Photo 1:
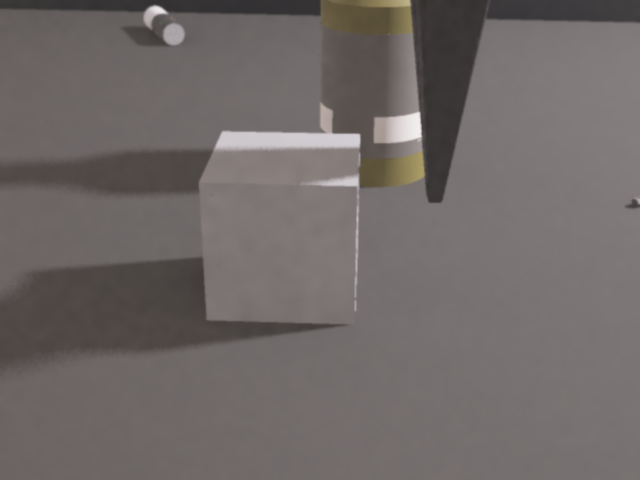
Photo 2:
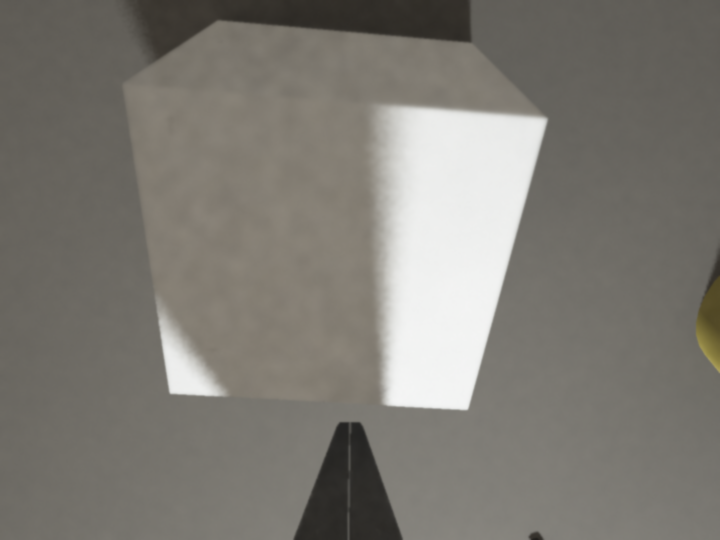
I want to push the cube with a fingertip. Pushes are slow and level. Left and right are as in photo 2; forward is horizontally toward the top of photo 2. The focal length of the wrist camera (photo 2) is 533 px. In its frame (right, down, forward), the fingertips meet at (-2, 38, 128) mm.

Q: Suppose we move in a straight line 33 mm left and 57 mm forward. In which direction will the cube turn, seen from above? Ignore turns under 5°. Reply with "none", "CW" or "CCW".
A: CW

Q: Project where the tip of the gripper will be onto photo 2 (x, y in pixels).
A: (167, 217)
